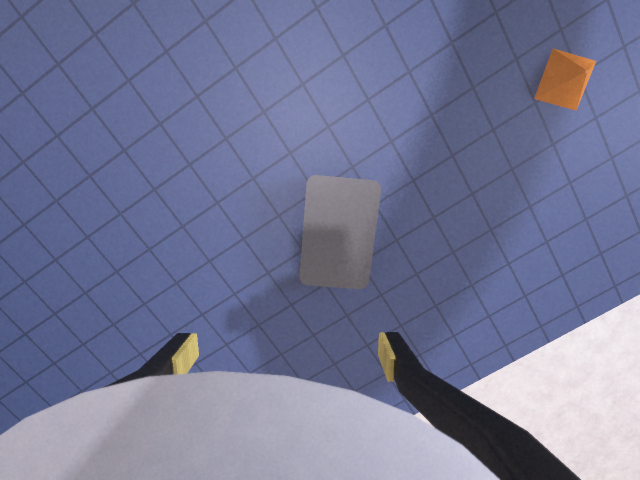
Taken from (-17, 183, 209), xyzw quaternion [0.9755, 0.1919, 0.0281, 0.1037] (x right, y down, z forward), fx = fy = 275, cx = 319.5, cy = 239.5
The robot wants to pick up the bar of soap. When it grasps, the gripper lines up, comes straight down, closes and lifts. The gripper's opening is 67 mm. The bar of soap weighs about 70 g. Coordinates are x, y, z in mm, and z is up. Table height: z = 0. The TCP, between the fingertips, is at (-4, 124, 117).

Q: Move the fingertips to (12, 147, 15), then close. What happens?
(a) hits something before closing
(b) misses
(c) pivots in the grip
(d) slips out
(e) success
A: e

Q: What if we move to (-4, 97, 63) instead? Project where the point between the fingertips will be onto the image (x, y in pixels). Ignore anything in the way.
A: (280, 329)

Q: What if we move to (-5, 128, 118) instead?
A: (289, 337)

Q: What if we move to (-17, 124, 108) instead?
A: (260, 321)
